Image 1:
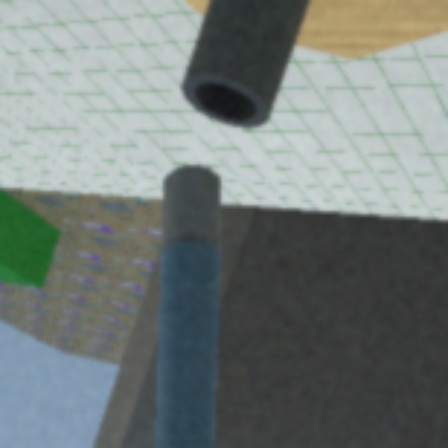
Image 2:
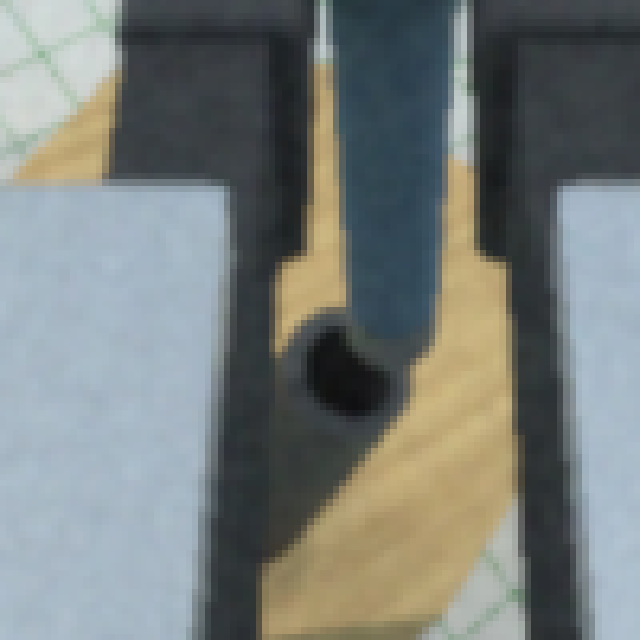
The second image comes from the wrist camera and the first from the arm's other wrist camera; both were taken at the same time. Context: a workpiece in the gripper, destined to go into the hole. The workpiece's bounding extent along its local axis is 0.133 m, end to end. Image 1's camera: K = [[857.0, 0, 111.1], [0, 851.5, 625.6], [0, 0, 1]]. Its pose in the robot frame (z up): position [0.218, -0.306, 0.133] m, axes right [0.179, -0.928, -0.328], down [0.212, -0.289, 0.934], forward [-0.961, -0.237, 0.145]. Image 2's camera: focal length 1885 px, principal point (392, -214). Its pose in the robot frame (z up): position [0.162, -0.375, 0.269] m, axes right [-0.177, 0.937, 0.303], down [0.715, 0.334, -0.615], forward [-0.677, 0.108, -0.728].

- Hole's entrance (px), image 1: (225, 102)
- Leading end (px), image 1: (192, 176)
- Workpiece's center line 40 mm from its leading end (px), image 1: (185, 407)
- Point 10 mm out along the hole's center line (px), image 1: (205, 161)
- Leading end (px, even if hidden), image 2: (392, 327)
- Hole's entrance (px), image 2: (348, 370)
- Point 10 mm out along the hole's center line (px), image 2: (373, 336)
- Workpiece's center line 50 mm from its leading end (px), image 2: (392, 163)
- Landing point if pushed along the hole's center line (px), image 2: (359, 372)
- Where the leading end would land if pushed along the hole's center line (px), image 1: (218, 99)
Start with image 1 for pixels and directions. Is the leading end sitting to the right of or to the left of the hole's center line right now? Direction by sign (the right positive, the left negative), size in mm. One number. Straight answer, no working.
-1.3
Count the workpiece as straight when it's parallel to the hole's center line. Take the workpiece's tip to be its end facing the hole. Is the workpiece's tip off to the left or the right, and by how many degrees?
The left, 17°
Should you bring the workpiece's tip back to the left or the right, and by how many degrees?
The right, 17°
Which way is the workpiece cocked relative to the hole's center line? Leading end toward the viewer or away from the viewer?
Away
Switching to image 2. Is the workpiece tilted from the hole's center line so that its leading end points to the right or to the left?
Right
